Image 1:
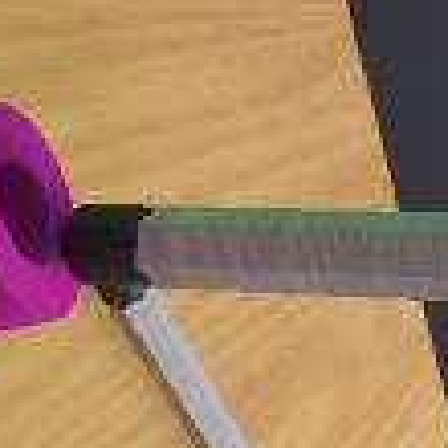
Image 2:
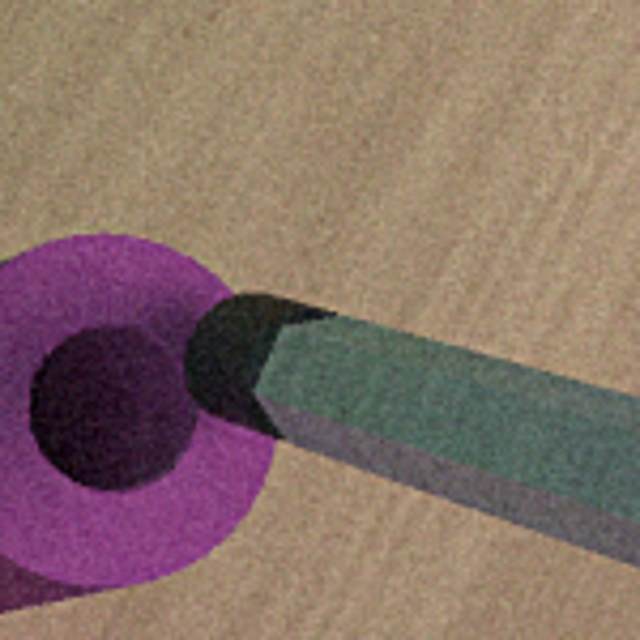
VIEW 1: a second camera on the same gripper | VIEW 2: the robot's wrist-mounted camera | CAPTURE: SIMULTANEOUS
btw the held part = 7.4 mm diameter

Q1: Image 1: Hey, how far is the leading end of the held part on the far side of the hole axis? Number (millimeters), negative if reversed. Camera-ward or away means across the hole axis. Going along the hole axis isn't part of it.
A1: 6
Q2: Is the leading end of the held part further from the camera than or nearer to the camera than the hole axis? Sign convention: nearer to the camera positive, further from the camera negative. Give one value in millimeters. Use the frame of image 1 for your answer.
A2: -6
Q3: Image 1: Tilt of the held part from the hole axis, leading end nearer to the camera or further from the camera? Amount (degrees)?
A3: Further, 14.3 degrees
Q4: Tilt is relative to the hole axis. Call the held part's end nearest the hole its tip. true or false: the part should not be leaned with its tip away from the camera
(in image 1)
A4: true
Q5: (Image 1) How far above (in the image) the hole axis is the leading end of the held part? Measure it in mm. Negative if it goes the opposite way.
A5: -4
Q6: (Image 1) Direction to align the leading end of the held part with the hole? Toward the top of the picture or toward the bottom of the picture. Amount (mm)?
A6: Up, 4 mm
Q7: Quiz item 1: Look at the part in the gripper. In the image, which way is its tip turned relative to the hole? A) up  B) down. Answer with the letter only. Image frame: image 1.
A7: A
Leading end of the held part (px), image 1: x=79, y=243
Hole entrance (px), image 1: x=27, y=212
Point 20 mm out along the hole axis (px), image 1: x=244, y=162
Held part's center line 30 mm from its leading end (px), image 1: x=375, y=254
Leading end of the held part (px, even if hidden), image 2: x=238, y=353
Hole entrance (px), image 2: x=113, y=407
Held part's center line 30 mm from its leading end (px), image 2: x=551, y=453
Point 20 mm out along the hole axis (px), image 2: x=304, y=347
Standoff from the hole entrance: 1 mm
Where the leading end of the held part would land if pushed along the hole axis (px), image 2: x=229, y=356
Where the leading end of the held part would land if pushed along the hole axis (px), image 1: x=69, y=246
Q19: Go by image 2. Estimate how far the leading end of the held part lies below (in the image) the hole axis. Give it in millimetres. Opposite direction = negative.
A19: -1
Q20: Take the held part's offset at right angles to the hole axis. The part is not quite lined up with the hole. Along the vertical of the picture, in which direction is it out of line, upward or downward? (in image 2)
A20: Upward
